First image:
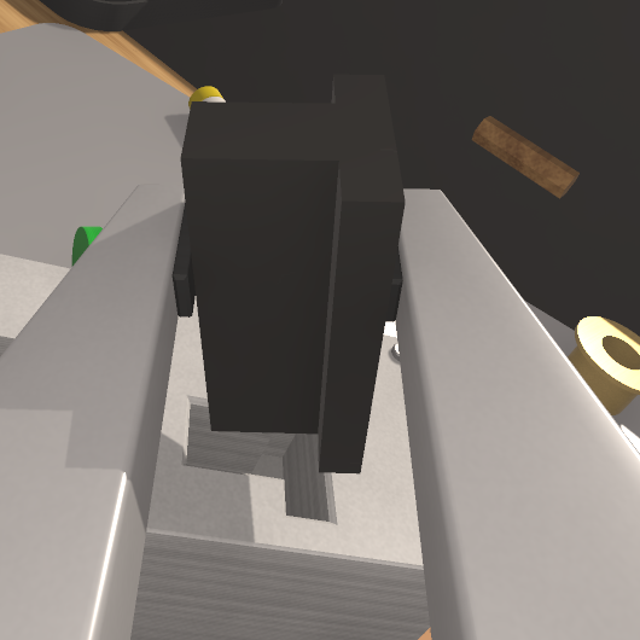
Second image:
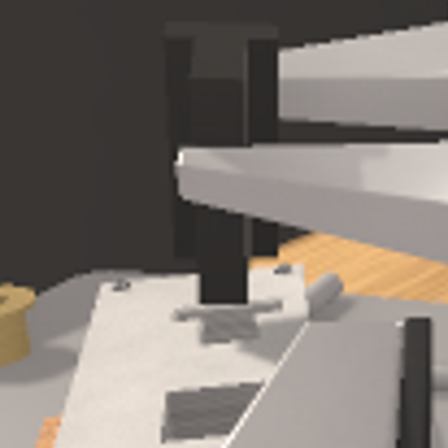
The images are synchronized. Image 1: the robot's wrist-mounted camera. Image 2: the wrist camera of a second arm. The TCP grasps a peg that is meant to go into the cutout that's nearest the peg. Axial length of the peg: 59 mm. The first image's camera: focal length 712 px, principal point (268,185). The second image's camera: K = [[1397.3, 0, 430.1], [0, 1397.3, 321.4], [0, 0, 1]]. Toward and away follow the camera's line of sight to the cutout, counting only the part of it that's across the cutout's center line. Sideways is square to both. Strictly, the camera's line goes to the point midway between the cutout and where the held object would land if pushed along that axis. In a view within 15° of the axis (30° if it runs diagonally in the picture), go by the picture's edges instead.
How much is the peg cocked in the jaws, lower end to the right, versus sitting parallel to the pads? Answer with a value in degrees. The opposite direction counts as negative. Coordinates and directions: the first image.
0

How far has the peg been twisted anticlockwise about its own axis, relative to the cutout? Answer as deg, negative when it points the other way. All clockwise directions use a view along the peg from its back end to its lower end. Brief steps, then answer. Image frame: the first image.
Across its lower end, its midline runs from (214,401) to (355,405)
Matched to the cutout, that would run from (213,404) to (355,402)
So it's rolled about 3° clockwise
=> -3

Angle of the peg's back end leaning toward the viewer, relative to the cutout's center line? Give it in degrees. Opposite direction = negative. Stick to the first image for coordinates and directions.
13

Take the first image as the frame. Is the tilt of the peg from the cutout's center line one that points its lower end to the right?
Yes

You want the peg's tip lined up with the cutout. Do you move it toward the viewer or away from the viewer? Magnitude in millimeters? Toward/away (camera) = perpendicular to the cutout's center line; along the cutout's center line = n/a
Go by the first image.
0.0 mm

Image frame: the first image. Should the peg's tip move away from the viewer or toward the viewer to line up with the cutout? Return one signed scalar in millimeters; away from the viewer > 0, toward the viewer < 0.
0.0
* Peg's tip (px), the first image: (284,403)
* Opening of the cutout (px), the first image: (258,441)
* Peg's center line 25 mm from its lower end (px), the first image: (286,311)
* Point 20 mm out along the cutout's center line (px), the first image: (295,371)
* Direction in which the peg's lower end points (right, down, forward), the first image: [0.01, 0.75, 0.66]
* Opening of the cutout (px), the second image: (229,322)
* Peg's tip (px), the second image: (225,272)
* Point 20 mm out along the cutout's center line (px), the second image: (219,242)
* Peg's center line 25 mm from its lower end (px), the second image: (223,184)
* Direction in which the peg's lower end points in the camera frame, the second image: [-0.07, 0.78, 0.62]
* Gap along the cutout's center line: 12.2 mm
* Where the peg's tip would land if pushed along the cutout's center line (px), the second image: (231,320)
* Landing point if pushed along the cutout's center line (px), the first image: (263,444)
